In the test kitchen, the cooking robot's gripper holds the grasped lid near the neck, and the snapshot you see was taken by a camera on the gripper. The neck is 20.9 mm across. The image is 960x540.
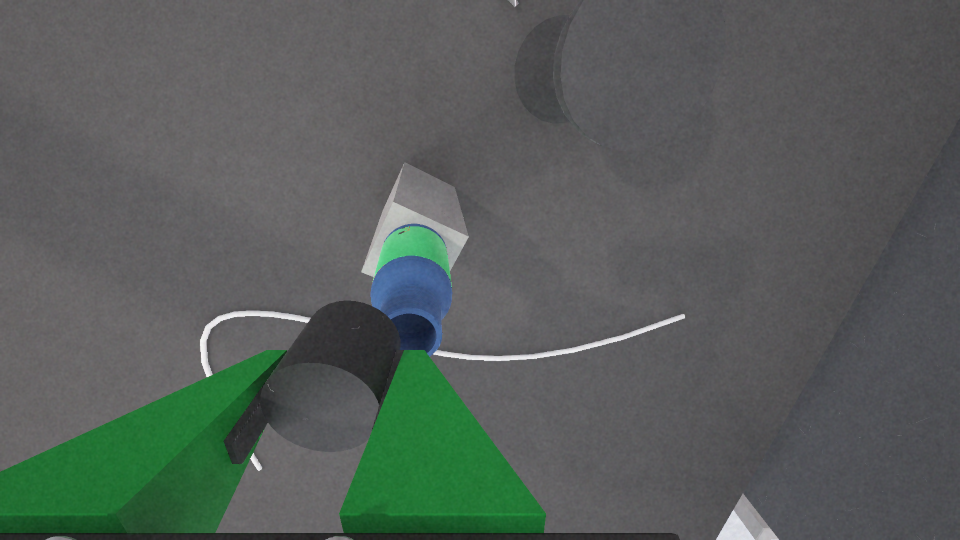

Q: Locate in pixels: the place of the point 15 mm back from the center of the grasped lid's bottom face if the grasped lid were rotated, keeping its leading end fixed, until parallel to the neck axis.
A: (343, 376)

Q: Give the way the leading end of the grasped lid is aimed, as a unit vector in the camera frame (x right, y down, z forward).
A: [0.00, -0.43, 0.91]

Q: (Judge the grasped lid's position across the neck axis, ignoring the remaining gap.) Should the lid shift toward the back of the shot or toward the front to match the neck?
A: Toward the back

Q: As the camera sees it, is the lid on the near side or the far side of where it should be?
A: the near side

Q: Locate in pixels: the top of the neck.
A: (409, 336)

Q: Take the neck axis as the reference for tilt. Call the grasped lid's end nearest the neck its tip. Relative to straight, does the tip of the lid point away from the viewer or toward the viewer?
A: toward

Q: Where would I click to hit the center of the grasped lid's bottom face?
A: (354, 340)

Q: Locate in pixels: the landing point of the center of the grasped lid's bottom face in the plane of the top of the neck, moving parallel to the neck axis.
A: (360, 317)

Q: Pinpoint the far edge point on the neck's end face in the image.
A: (404, 362)

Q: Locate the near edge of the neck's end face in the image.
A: (414, 309)

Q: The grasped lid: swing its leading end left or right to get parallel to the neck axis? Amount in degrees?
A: 6 degrees left

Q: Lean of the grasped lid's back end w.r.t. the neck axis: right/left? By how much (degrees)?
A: 6 degrees left
